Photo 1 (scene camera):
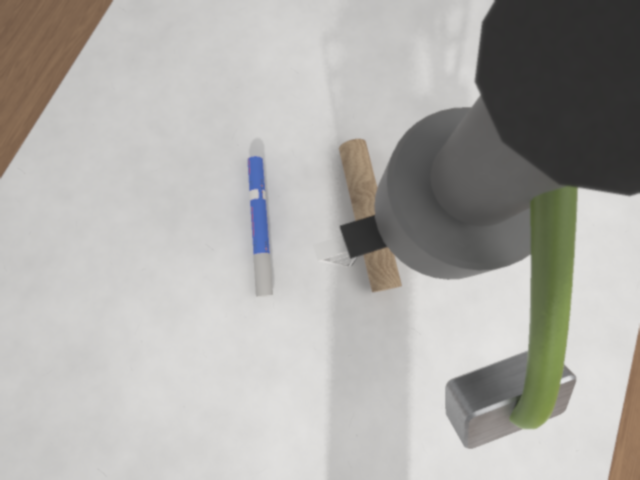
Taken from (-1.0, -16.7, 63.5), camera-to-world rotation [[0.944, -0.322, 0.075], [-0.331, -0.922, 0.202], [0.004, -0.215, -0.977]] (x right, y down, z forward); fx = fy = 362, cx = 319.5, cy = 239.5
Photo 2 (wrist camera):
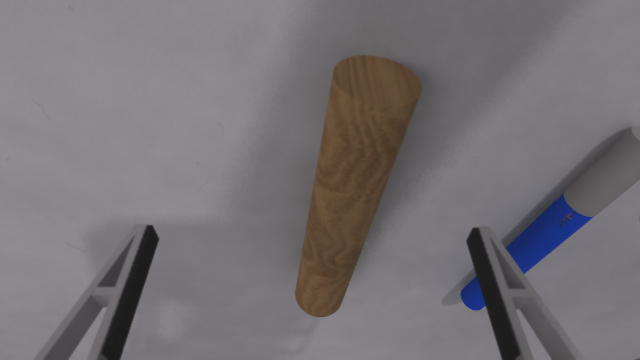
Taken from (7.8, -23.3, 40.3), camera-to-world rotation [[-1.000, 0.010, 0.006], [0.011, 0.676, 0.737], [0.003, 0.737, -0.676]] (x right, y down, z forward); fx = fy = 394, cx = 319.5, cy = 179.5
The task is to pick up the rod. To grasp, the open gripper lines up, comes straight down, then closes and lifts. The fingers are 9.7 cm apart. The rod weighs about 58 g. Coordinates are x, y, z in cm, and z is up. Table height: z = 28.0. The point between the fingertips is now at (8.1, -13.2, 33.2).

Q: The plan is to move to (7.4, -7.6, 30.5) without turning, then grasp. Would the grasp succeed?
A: No.

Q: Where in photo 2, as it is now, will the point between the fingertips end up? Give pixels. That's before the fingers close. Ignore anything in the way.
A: (332, 252)

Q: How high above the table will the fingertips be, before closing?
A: 2.5 cm

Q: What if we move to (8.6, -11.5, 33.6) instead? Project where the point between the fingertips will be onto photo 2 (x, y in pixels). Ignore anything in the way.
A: (300, 269)

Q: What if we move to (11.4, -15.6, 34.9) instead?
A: (173, 230)

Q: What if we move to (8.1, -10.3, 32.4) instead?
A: (315, 256)

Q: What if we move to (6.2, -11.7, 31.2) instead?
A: (364, 208)
